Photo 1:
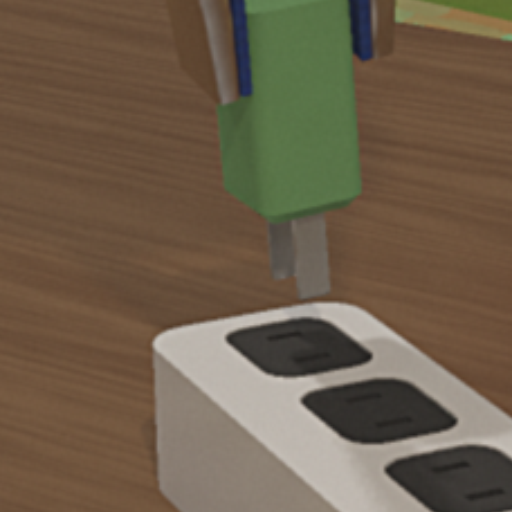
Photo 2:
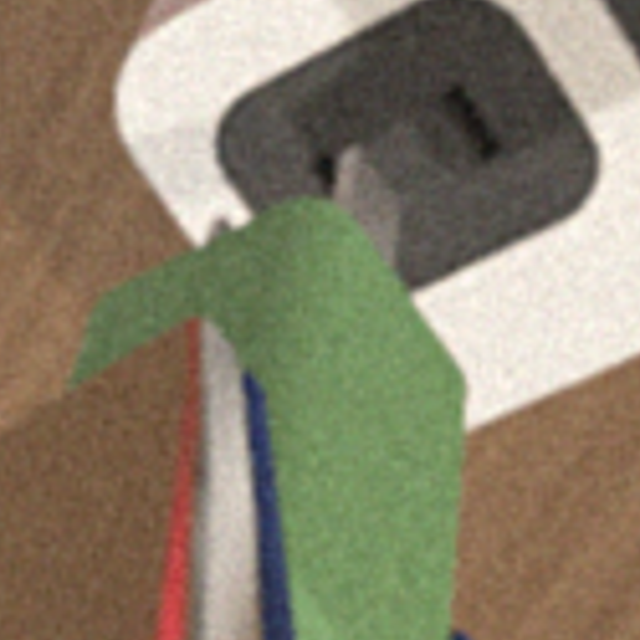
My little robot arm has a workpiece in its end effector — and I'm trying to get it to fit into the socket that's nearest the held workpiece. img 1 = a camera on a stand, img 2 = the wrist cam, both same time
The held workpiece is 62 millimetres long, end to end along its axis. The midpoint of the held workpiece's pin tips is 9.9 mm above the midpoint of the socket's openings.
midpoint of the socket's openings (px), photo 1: (298, 346)
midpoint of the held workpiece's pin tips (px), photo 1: (300, 286)
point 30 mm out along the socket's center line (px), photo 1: (295, 200)
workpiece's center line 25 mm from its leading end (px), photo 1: (290, 166)
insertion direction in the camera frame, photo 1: [0.02, 0.91, 0.42]
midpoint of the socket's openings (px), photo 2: (404, 156)
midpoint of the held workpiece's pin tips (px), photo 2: (304, 211)
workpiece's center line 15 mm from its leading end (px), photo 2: (284, 316)
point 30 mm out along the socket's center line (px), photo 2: (364, 344)
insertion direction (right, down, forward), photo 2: [0.20, -0.48, 0.86]
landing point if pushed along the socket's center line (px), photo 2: (320, 155)
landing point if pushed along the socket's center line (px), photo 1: (301, 333)
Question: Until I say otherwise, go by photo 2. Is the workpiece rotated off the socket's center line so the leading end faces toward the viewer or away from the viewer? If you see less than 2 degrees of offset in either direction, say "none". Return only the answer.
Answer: toward
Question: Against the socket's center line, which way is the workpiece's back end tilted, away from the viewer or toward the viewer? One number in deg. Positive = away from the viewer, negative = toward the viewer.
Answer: +3
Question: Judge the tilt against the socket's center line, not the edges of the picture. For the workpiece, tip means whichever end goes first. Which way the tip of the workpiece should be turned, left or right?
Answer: It should be turned to the right.
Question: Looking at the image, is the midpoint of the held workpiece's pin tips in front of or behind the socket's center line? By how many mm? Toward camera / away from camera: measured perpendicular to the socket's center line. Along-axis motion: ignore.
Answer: 1.8 mm behind
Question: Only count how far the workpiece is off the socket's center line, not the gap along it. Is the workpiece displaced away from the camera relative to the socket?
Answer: Yes
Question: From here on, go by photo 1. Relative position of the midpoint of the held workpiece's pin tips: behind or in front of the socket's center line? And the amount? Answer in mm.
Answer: 7.0 mm behind
